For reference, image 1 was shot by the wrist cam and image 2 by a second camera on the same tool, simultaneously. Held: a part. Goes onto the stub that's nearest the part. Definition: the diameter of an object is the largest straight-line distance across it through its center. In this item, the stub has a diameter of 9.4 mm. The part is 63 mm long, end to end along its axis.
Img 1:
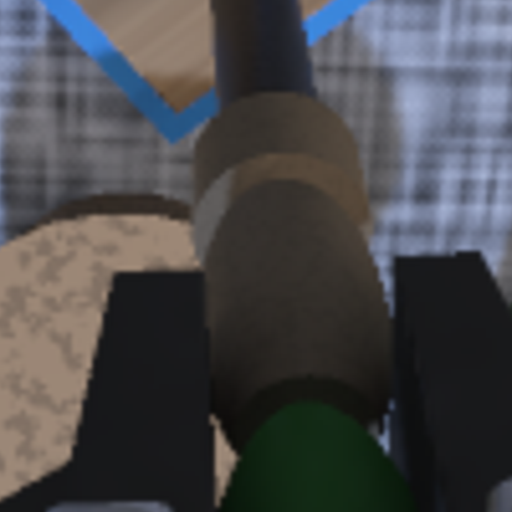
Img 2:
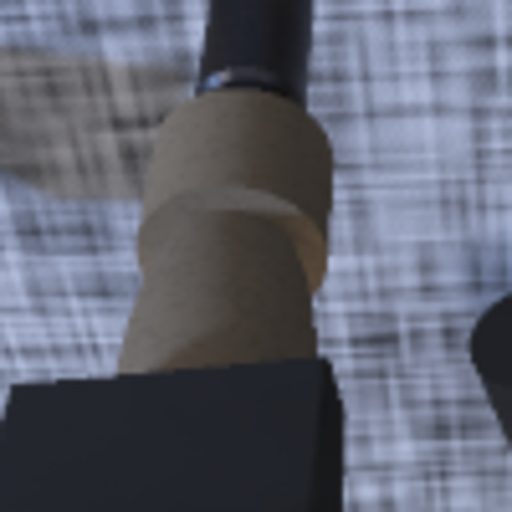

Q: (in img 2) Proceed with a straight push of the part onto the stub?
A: Yes. It's lined up and straight, so push it straight on.
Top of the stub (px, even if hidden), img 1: (271, 139)
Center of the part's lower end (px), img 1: (274, 165)
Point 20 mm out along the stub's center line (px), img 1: (285, 255)
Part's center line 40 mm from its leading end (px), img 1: (307, 446)
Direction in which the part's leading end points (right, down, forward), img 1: [0.01, -0.36, 0.93]
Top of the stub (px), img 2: (248, 116)
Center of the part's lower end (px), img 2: (243, 156)
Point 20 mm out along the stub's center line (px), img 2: (227, 291)
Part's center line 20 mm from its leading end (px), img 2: (222, 340)
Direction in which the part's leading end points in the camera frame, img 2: [0.01, -0.62, 0.79]
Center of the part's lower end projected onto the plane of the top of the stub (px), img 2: (248, 116)
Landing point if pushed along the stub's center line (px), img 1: (271, 139)
